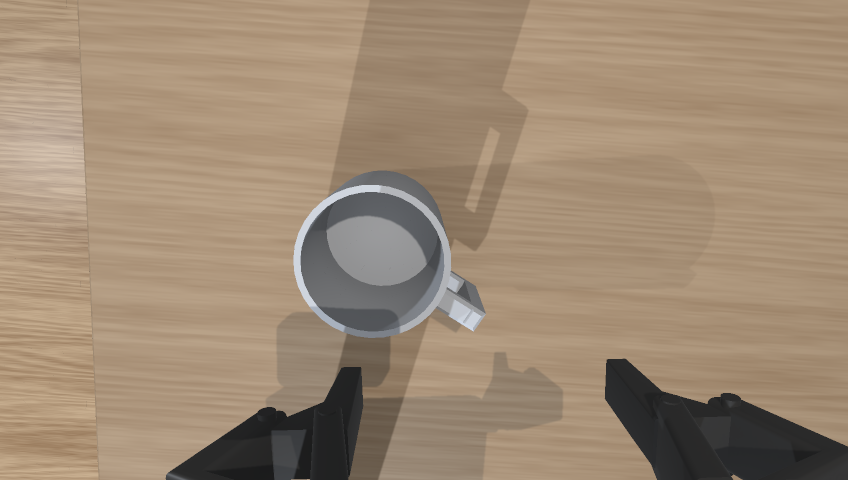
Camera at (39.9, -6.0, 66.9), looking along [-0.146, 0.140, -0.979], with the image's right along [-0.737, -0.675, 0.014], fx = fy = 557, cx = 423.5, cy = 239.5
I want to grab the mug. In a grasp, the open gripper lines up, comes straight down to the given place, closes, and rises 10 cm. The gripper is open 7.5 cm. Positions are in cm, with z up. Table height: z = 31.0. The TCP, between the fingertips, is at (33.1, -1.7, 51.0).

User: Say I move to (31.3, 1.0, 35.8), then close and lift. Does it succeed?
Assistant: No.
